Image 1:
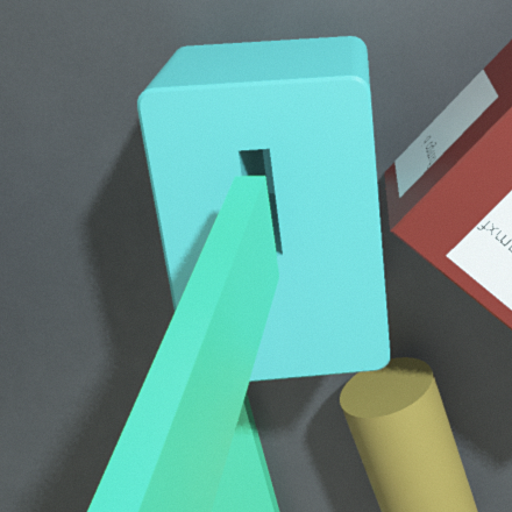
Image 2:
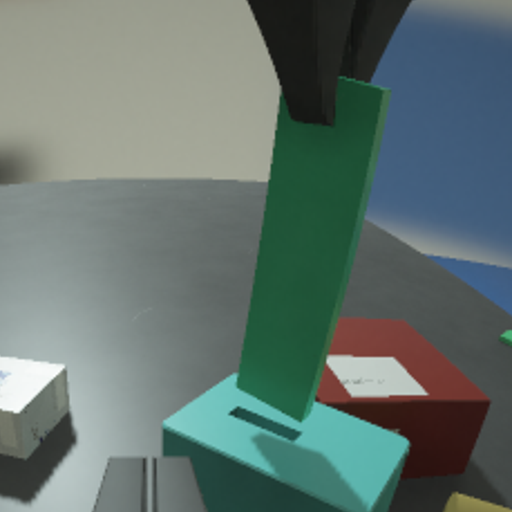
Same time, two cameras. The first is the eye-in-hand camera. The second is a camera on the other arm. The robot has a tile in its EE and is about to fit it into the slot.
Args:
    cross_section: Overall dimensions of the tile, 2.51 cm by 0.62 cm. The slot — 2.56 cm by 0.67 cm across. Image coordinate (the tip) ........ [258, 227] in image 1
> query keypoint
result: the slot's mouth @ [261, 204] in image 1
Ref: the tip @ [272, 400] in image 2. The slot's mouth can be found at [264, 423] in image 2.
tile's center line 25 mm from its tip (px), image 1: [233, 297]
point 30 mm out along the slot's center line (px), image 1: [246, 263]
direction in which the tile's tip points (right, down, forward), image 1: [0.01, -0.52, 0.86]
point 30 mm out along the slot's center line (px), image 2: [275, 340]
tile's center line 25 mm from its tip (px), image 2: [287, 335]
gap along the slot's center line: 9 mm
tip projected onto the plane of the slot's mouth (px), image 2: [269, 424]
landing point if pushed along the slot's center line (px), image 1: [262, 210]
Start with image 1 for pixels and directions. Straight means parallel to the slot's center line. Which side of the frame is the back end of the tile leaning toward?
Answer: Left
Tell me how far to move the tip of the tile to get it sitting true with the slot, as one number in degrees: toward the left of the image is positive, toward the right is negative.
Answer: 3°
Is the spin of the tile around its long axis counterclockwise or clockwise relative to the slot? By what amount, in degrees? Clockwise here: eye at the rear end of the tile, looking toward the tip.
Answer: 1° clockwise
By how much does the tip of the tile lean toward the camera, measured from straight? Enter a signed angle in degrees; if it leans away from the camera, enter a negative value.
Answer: 9°
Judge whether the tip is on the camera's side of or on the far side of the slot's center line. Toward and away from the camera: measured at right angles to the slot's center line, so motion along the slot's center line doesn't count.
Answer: far side
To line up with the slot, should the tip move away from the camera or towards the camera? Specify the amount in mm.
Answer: 1 mm towards
